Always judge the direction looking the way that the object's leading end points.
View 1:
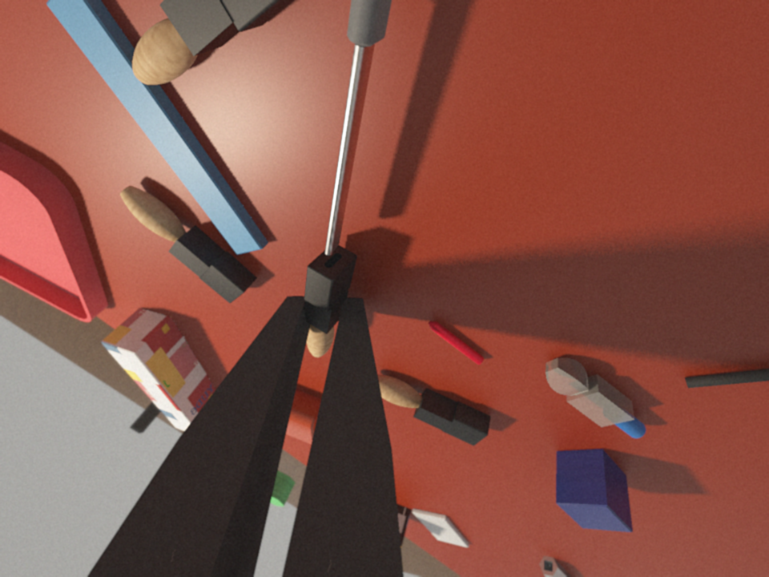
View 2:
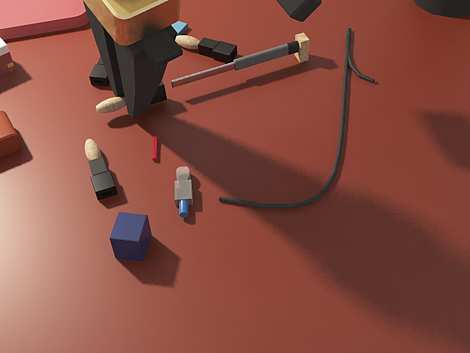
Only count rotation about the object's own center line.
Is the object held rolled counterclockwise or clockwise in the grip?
Counterclockwise
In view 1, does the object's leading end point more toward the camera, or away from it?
Toward
